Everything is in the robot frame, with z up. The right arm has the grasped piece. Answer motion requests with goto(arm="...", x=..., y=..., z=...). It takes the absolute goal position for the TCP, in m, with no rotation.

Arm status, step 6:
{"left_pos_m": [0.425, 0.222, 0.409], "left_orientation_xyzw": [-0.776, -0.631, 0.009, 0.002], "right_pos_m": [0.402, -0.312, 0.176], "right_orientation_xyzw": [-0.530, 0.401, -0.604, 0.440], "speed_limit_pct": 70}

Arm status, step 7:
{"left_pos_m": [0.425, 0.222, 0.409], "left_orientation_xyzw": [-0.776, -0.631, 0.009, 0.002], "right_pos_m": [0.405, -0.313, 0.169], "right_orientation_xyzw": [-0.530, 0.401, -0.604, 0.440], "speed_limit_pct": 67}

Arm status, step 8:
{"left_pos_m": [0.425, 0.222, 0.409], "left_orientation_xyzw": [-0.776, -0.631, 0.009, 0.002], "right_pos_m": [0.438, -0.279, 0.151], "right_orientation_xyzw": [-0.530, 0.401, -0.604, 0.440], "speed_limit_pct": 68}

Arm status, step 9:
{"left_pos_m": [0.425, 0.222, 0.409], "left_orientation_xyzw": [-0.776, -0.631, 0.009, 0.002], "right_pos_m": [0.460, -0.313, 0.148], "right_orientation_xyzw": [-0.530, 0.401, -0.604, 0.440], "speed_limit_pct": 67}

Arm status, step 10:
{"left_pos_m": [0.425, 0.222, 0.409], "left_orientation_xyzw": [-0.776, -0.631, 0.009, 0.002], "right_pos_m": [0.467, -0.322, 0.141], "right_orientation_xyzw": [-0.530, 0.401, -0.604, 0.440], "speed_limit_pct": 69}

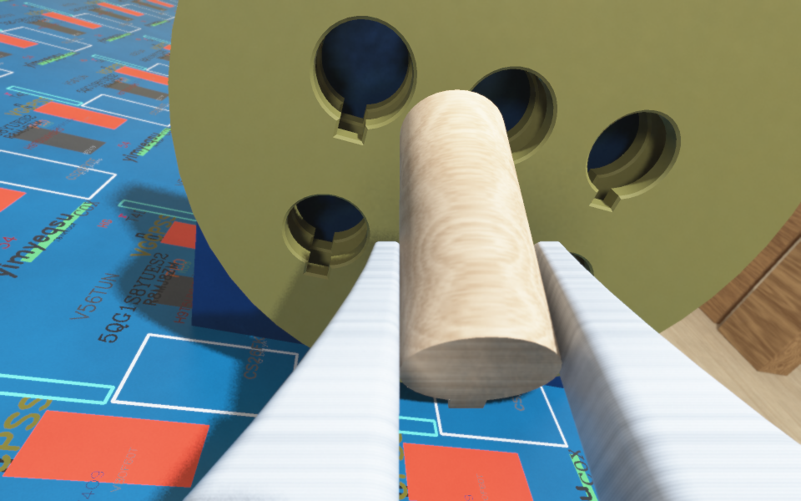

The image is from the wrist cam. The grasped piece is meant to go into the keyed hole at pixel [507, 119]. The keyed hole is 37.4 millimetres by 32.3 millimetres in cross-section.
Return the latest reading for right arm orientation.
[-0.530, 0.401, -0.604, 0.440]
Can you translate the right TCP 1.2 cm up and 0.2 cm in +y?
goto(arm="right", x=0.467, y=-0.320, z=0.153)
